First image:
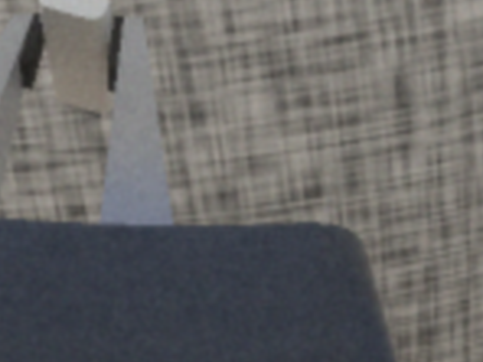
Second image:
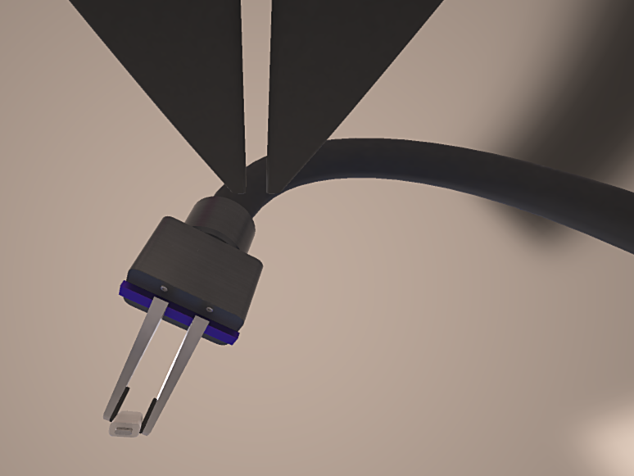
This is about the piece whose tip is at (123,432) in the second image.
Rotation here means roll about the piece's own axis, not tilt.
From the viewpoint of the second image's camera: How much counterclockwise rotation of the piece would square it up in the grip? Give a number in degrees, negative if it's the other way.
-17
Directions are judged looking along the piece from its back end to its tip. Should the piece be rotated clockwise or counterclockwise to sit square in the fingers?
counterclockwise
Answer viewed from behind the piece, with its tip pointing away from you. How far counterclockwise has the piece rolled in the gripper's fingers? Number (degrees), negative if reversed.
-17
